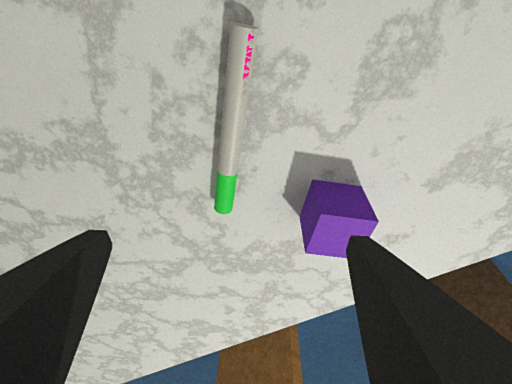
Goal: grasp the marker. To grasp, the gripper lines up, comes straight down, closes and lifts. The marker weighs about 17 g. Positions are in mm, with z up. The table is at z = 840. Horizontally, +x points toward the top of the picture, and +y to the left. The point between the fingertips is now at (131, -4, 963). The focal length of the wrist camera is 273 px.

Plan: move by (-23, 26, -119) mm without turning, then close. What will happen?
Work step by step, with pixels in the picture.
Open fingertips: (155, 141) and (268, 143)
Their height above the table: 3 mm
Way in: clear.
The fingers overlap it by 13 mm from their tips.
Width at the pads: 17 mm
Once gripped, the pads press on it head-on.
Weight: about 17 g
Center of mass: (231, 136), 8 mm horizontally from the middle of where it's gripped
The pads can hold that.
Answer: It's held firmly, and lifts cleanly.

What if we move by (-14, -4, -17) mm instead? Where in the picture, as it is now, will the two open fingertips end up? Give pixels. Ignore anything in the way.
(147, 231) and (342, 235)

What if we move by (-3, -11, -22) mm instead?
(160, 204) and (360, 208)

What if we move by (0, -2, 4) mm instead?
(110, 245) and (355, 251)
